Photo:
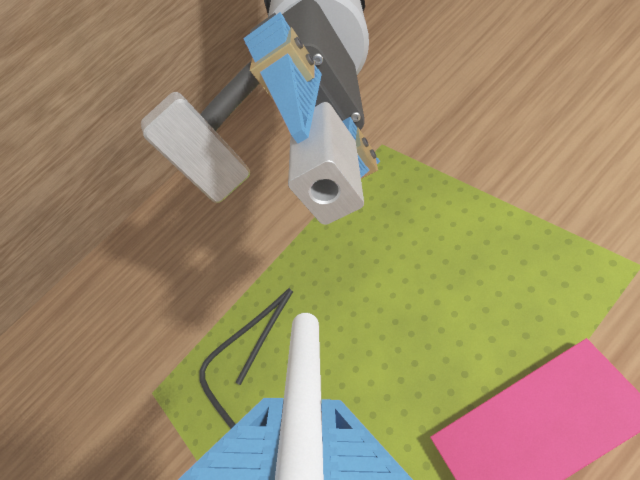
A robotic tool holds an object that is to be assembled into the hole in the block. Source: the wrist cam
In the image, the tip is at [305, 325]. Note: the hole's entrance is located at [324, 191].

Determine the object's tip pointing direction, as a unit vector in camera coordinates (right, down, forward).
[-0.02, -0.22, 0.97]
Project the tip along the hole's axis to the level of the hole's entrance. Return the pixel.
[305, 227]
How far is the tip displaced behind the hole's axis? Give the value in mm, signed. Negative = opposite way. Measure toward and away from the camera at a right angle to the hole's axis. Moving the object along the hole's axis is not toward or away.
17.3
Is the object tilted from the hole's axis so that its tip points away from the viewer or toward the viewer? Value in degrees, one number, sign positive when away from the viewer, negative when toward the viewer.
31.8
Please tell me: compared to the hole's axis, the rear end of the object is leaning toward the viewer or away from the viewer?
toward
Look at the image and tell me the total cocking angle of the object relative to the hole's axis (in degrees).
31.8 degrees
